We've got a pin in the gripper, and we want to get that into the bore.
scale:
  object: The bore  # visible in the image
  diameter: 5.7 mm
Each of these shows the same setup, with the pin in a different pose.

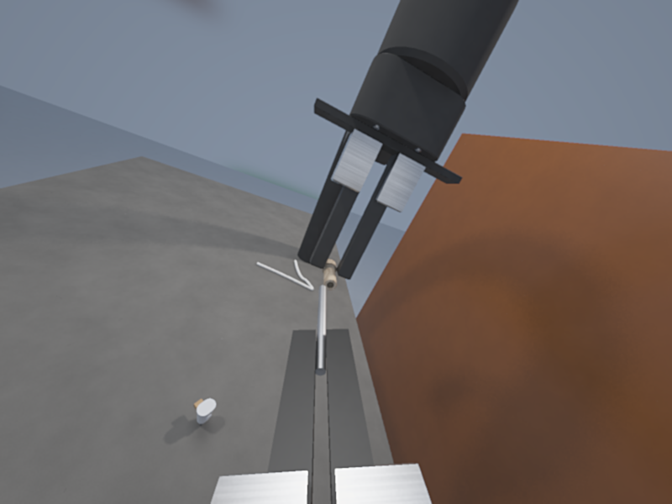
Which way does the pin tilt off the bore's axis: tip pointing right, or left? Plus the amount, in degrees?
1° right
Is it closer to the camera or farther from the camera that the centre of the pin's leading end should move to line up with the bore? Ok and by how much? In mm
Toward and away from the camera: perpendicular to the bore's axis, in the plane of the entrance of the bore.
1 mm farther
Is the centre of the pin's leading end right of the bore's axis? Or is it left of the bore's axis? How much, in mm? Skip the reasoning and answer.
6 mm left
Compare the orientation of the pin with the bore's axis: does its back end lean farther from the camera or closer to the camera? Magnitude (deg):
5° farther
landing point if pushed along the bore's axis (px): (322, 284)
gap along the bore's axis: 6 mm

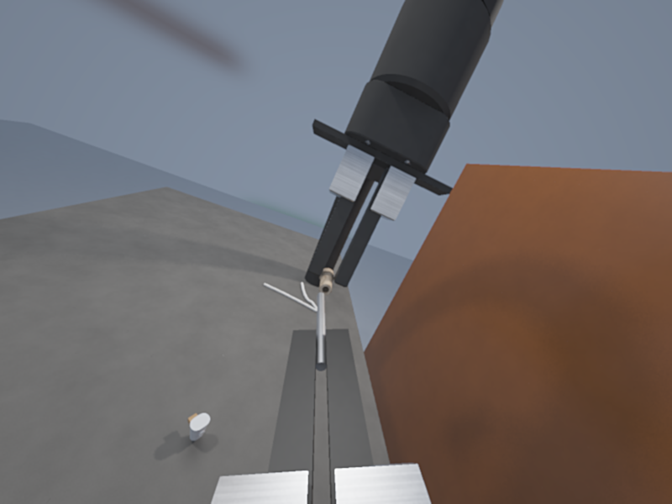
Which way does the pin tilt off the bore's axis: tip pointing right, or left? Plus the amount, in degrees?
4° left
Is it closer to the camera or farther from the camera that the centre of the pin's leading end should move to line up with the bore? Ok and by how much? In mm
2 mm closer
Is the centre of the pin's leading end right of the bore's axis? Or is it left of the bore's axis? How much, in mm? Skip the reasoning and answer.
3 mm left
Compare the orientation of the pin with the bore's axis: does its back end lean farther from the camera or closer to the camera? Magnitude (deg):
4° farther
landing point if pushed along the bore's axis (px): (321, 291)
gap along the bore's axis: 9 mm

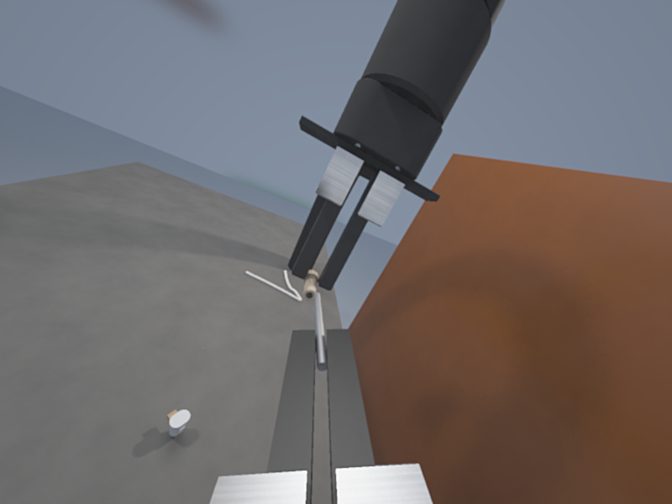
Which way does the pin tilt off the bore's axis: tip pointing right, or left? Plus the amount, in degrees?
3° left
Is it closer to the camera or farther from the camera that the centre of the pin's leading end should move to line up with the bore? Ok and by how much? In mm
4 mm farther
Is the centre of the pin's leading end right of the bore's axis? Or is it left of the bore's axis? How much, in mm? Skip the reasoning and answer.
5 mm right
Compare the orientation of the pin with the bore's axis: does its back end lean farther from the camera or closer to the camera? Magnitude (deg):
0°
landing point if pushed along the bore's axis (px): (316, 291)
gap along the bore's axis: 6 mm

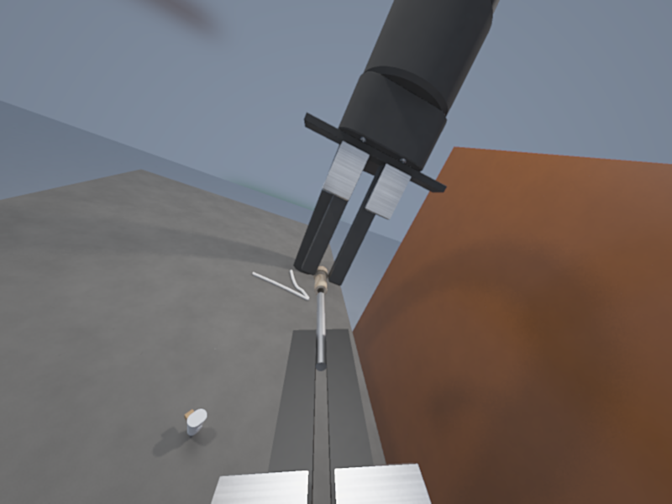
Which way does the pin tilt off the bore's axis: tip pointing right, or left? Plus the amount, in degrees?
0°
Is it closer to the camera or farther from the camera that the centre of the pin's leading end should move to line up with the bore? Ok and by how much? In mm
0 mm
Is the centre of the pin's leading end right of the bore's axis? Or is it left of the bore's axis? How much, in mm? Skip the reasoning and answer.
0 mm
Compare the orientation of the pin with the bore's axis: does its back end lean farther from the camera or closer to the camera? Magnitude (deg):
0°
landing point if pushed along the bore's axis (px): (320, 290)
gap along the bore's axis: 8 mm

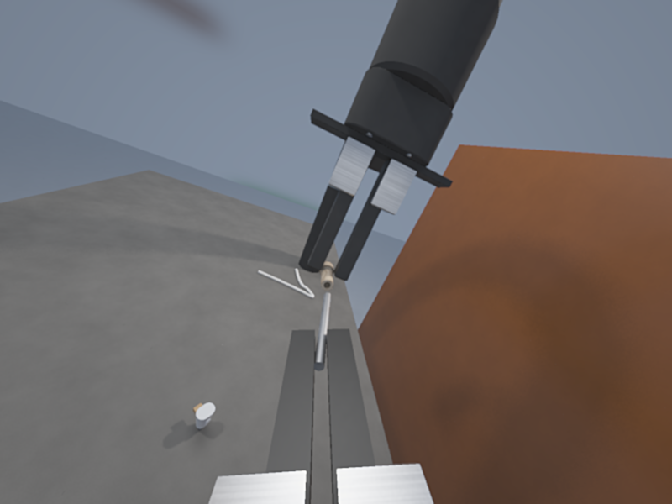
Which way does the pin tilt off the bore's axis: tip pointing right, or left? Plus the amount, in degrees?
4° right
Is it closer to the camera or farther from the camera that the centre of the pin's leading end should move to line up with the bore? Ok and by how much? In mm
4 mm closer
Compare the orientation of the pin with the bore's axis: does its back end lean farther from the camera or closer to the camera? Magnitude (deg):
0°
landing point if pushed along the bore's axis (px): (327, 289)
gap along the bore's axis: 11 mm

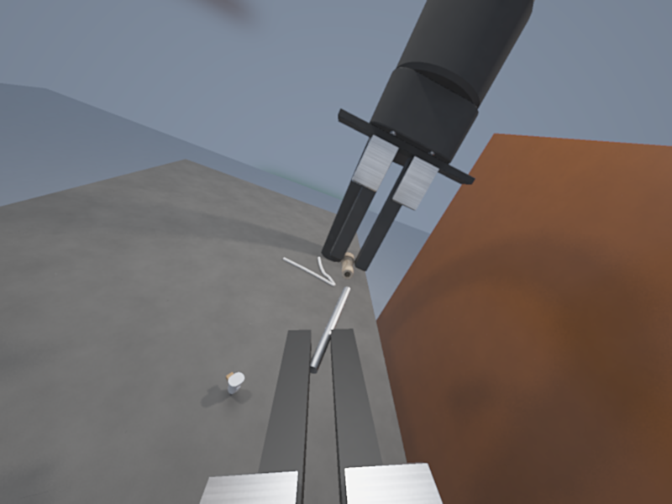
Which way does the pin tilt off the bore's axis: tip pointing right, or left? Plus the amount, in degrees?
13° right
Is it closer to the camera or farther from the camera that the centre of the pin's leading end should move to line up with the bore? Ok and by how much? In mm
2 mm farther
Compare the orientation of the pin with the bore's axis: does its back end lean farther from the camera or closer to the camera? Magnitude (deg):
5° farther
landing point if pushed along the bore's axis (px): (347, 272)
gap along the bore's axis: 31 mm

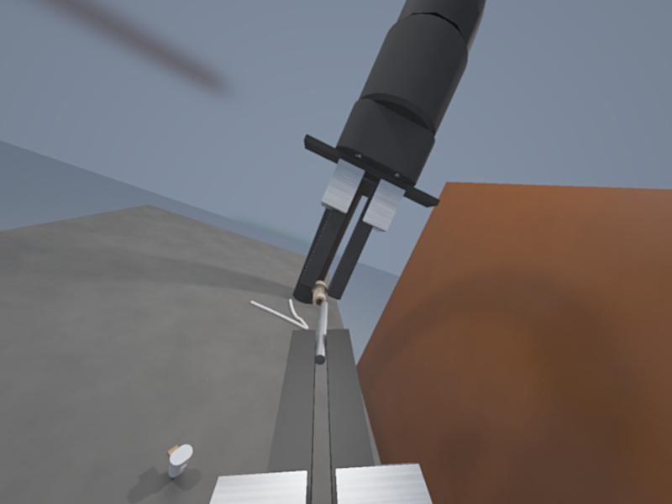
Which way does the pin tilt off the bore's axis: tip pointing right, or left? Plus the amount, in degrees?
3° right
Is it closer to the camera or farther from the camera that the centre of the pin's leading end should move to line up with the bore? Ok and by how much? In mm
1 mm closer
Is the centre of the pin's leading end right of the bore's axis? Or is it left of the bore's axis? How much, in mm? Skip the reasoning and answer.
4 mm right
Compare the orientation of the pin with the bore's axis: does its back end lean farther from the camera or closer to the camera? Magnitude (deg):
0°
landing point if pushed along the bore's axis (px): (324, 303)
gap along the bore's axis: 2 mm

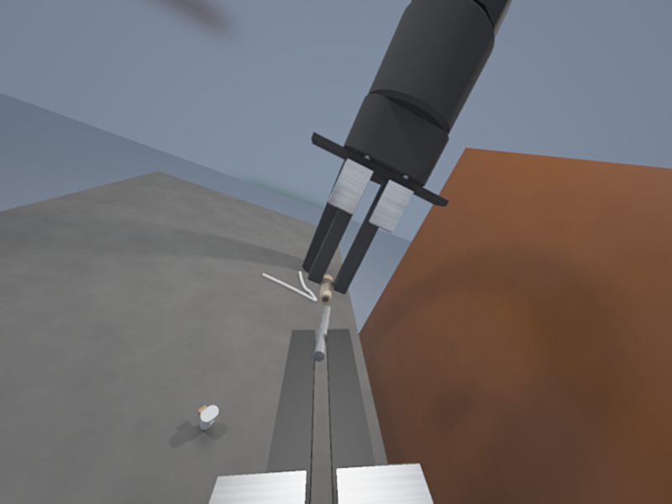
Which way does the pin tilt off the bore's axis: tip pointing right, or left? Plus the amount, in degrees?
3° right
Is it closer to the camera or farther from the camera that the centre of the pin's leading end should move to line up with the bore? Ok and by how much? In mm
1 mm farther
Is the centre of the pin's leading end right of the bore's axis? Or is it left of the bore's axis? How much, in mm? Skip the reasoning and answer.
2 mm right
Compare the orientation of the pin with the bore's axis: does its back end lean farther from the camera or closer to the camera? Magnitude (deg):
14° closer
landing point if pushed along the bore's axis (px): (327, 298)
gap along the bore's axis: 17 mm
